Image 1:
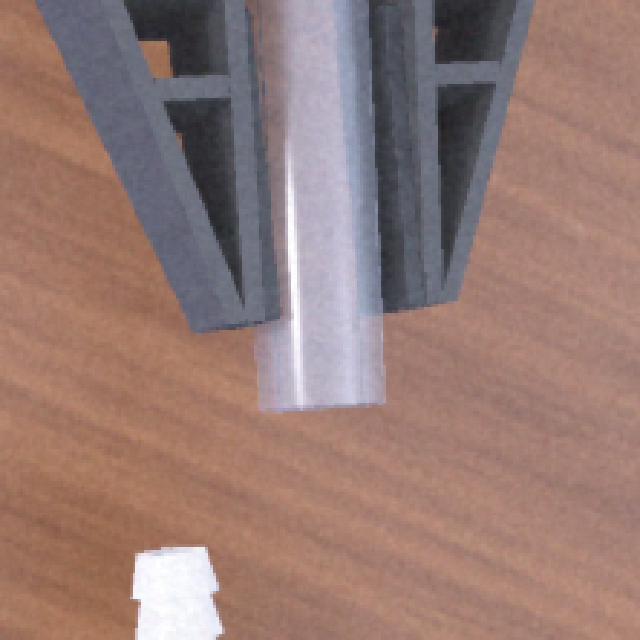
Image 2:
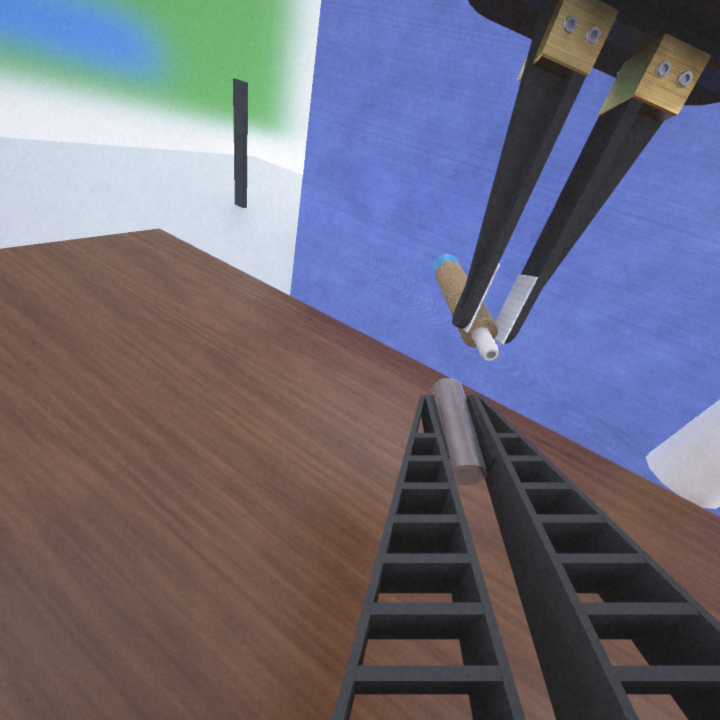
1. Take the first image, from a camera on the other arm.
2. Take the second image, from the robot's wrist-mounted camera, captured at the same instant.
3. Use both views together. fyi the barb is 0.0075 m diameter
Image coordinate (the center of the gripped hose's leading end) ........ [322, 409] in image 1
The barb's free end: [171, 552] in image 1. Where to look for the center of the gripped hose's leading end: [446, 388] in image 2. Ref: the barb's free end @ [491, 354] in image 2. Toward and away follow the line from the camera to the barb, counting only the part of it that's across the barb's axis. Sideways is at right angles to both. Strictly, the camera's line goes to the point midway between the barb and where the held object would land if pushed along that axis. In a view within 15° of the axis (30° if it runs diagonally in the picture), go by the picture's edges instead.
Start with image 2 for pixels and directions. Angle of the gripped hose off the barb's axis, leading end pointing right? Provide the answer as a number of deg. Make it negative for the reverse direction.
2
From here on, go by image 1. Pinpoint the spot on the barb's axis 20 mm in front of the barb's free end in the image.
[146, 311]
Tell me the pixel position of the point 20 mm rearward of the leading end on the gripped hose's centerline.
[311, 188]
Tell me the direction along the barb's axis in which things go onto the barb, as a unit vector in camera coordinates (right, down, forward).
[0.10, 0.99, 0.13]
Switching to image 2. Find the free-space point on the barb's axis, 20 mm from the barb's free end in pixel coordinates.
[509, 390]
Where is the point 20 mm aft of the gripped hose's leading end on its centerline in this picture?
[456, 429]
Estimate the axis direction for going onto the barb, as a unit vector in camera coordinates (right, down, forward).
[0.01, -0.63, 0.78]
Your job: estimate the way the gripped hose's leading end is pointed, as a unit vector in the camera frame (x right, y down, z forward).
[0.05, -0.64, 0.77]
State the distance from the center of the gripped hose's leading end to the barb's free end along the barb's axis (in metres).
0.010
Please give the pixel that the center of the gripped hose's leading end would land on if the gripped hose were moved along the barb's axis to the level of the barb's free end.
[441, 371]
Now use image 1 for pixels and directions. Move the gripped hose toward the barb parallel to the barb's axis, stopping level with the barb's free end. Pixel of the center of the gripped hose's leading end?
[331, 519]
